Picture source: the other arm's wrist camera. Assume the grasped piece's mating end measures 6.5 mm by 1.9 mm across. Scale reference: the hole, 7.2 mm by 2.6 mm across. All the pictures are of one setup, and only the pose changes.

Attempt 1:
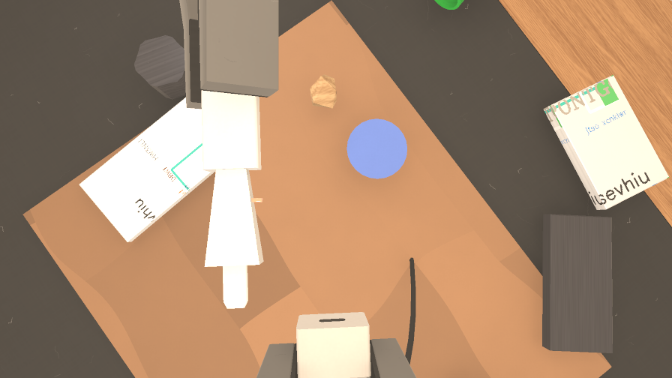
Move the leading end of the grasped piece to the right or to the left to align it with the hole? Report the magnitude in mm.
25 mm right
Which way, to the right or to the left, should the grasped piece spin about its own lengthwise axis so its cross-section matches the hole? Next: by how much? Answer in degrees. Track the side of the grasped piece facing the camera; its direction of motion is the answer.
1 deg right
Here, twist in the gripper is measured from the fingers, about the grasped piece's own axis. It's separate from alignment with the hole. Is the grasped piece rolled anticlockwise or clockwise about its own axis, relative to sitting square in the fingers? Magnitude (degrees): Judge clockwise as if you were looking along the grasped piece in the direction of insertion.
29 deg clockwise
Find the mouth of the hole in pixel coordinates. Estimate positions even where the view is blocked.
[332, 320]

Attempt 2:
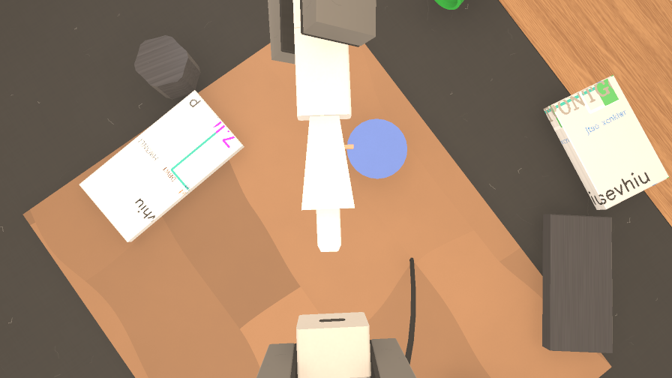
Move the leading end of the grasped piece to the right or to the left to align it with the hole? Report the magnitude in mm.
0 mm
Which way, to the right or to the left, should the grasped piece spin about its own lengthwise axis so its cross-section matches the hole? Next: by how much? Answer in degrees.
0 deg
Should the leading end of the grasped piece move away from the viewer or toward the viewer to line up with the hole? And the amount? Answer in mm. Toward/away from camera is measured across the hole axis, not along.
0 mm
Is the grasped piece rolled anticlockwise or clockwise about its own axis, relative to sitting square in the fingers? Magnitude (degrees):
30 deg clockwise
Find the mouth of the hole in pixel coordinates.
[332, 320]

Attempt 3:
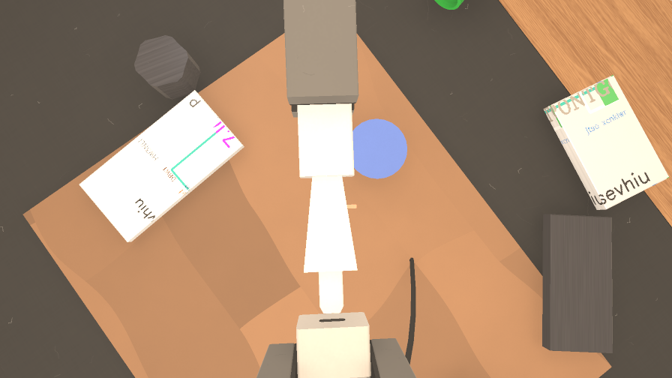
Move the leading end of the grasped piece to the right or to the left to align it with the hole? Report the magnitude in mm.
0 mm
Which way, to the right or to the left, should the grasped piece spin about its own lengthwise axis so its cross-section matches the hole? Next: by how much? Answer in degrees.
0 deg
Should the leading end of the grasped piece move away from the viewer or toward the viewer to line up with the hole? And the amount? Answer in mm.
0 mm
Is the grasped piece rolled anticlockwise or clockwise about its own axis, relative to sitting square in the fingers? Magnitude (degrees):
0 deg
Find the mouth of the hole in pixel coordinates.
[332, 320]

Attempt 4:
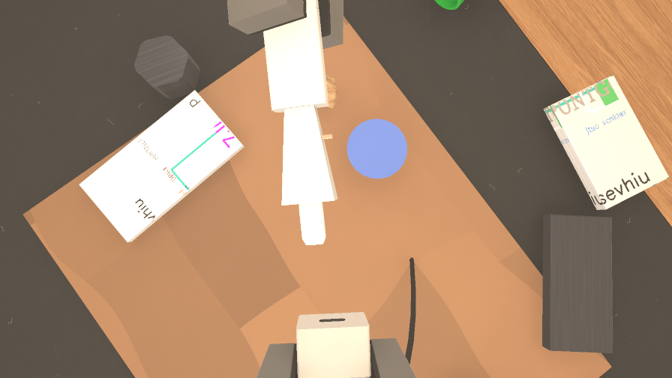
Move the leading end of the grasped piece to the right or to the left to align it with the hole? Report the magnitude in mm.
4 mm right
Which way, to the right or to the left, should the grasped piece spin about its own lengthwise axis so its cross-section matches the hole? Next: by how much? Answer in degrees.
10 deg right
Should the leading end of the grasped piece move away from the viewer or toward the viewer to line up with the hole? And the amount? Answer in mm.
0 mm
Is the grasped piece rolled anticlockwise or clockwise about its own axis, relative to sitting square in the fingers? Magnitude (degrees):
22 deg anticlockwise
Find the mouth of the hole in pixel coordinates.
[332, 320]

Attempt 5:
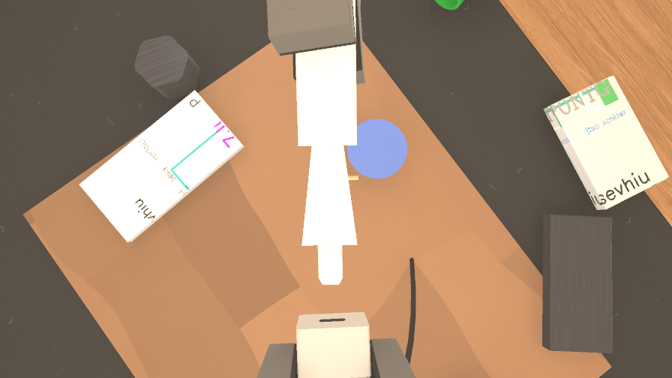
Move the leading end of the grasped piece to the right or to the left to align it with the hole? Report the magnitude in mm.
0 mm
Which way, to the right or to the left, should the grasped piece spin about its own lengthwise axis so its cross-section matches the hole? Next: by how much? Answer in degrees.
3 deg right
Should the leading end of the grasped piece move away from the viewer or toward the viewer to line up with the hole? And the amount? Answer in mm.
1 mm away
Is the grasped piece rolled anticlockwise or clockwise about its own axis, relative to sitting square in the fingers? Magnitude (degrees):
10 deg anticlockwise
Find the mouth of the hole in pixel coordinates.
[332, 320]

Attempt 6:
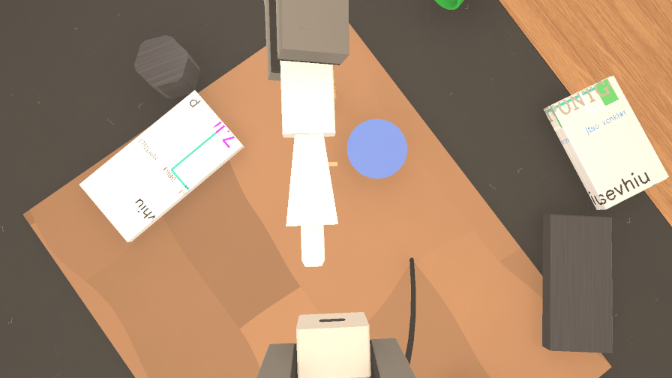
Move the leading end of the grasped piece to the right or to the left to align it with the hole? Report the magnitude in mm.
5 mm right
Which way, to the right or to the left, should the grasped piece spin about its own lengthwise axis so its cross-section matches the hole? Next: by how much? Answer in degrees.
2 deg left
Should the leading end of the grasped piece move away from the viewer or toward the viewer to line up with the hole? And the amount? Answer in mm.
3 mm toward
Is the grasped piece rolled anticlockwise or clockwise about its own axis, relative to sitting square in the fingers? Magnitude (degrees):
14 deg clockwise
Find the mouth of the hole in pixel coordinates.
[332, 320]
